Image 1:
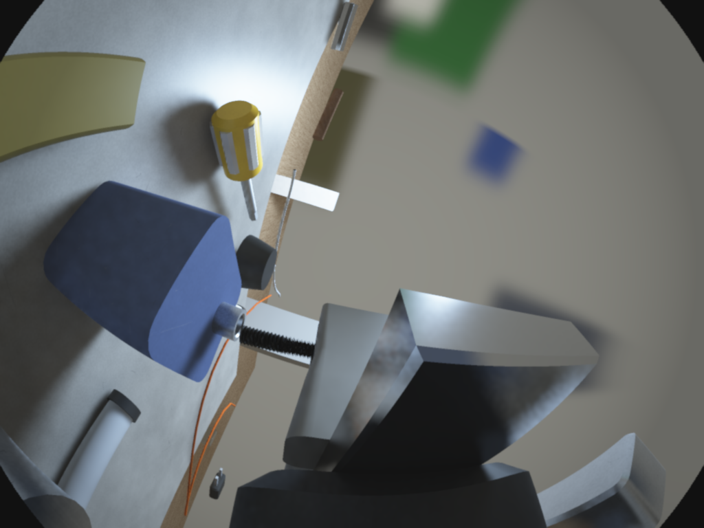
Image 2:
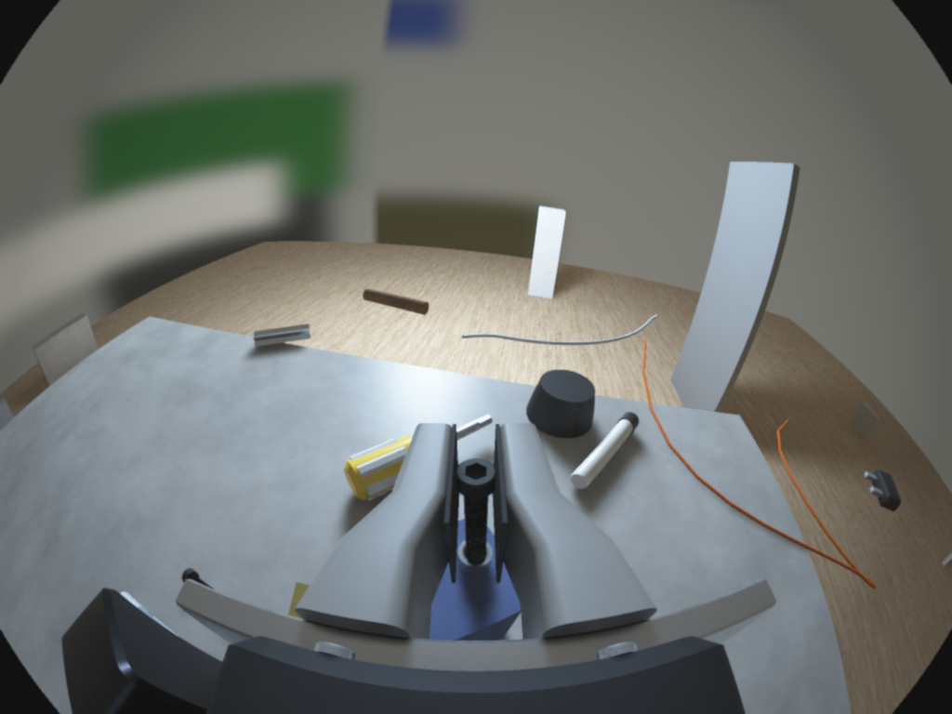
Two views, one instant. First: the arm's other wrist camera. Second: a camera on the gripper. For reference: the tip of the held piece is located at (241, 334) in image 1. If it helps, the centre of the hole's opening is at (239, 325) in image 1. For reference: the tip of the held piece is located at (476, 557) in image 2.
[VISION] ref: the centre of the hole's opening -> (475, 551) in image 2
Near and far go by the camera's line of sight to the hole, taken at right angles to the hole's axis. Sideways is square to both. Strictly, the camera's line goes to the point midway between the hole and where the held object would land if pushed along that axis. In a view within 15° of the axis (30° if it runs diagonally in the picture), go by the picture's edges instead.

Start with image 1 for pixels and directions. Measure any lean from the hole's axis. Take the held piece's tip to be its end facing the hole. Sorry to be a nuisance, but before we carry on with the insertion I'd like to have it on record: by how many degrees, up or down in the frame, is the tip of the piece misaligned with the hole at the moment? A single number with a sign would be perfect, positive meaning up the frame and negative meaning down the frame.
-5°
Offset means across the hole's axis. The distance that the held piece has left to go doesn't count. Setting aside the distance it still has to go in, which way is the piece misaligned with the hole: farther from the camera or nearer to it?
Nearer
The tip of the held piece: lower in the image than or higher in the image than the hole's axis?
Lower
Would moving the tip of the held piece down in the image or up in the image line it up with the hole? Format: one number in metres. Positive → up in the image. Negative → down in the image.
0.0023
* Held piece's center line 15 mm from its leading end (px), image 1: (289, 346)
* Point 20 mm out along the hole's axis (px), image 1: (299, 346)
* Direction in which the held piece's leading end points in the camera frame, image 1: [-0.97, -0.22, -0.11]
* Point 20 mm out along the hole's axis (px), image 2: (481, 518)
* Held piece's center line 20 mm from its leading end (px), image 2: (476, 520)
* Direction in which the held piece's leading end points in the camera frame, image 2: [0.00, 0.89, 0.46]
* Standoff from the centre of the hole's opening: 0.0020 m
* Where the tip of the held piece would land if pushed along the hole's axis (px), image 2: (475, 560)
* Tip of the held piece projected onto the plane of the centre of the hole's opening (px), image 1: (236, 331)
